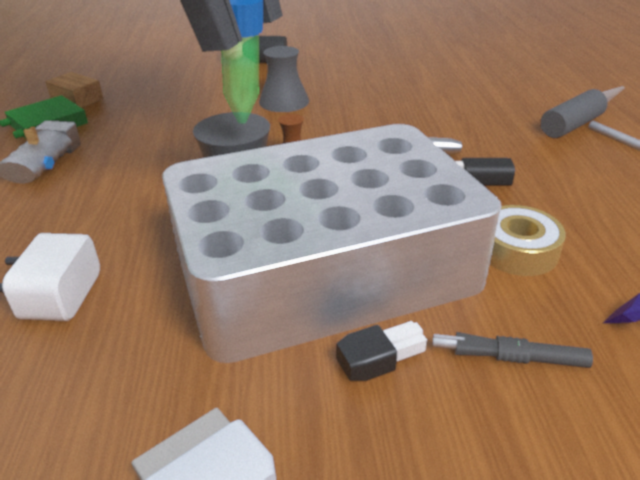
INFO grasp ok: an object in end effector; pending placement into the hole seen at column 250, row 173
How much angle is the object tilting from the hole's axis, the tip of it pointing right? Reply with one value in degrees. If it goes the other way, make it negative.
-3.9
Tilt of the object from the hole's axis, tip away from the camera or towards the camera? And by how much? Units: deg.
Away, 3.4 degrees
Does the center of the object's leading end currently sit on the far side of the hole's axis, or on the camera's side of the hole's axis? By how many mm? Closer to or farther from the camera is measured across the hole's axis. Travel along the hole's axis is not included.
Far side, 35 mm
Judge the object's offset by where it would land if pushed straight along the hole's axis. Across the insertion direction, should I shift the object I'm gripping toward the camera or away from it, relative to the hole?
I should shift it toward the camera.
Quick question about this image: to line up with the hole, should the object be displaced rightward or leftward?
It should be displaced rightward.
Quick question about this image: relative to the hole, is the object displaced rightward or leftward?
It's displaced leftward.
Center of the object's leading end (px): (241, 121)
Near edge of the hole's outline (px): (251, 182)
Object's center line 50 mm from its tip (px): (239, 22)
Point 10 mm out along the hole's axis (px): (248, 154)
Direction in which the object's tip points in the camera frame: [-0.06, 0.77, 0.63]
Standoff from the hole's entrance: 10 mm
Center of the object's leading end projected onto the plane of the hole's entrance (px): (243, 139)
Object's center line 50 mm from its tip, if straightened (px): (231, 20)
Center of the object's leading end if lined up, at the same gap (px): (248, 153)
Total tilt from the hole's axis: 5.2 degrees
